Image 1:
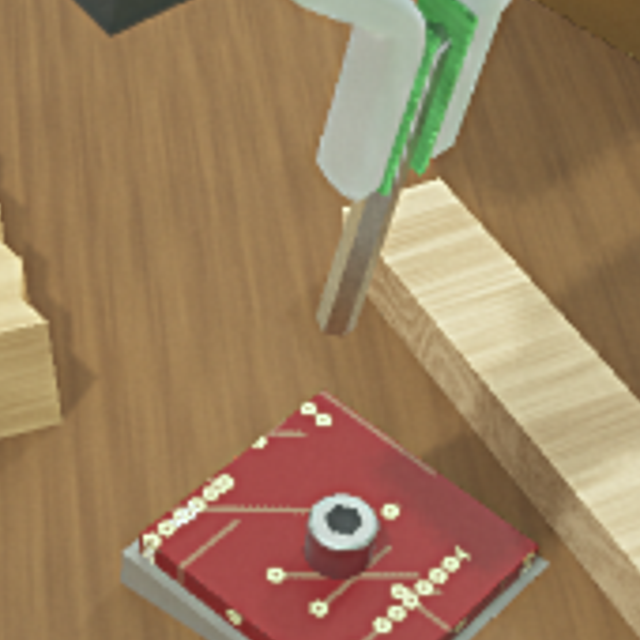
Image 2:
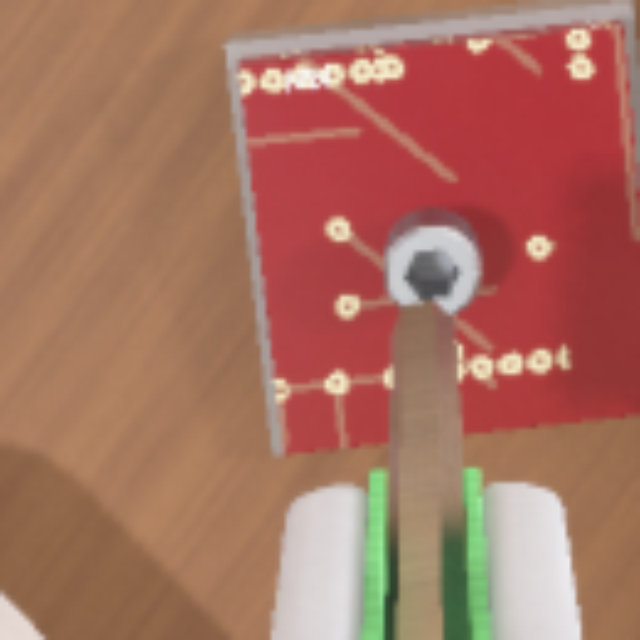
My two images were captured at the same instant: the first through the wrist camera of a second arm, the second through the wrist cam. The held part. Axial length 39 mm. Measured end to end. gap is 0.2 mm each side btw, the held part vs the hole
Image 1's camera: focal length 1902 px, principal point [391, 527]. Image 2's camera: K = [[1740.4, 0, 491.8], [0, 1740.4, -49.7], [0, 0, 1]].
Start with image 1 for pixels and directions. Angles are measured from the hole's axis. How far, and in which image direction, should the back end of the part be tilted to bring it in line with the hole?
6.0° to the left
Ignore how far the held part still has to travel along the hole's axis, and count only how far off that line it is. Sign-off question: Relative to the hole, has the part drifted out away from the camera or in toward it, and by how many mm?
Out away from the camera, 3 mm
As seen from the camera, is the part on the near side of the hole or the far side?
far
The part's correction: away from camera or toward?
Toward the camera.
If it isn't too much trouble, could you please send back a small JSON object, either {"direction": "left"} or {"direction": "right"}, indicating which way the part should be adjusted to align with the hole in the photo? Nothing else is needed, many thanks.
{"direction": "right"}
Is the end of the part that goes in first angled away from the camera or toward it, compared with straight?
away
